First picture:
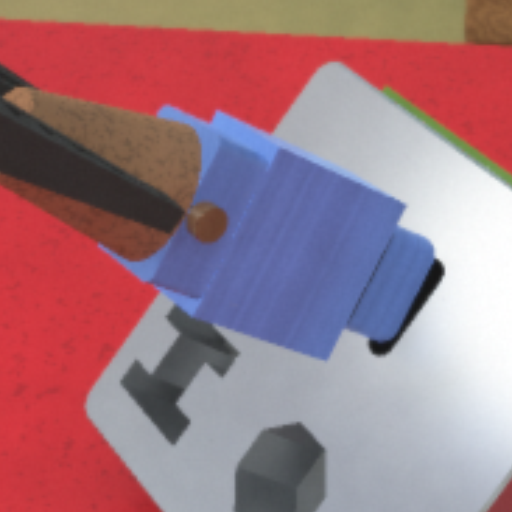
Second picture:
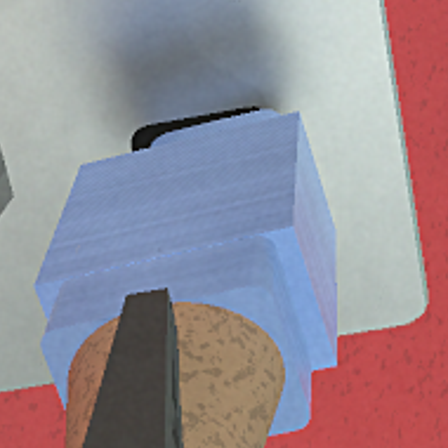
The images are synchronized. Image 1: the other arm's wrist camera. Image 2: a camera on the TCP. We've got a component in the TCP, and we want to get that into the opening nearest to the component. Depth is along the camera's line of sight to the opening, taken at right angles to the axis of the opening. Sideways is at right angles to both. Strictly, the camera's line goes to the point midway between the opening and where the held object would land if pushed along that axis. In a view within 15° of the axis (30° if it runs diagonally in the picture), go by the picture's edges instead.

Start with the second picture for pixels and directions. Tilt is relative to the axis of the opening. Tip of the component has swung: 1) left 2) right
2
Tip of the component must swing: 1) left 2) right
1
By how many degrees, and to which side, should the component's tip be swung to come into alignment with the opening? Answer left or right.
5.9 degrees, left
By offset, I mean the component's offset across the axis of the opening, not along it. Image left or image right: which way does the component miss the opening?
Image right
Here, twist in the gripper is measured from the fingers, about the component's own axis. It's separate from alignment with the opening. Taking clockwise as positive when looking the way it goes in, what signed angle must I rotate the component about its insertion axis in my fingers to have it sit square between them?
6.5°
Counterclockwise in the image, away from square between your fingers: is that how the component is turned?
Yes
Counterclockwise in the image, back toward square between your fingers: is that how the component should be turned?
No
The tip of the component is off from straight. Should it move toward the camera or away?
toward
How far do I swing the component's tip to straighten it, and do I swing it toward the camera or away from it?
1.5°, toward the camera
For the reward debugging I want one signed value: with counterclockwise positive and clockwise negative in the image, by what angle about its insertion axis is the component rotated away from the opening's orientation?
6.4°
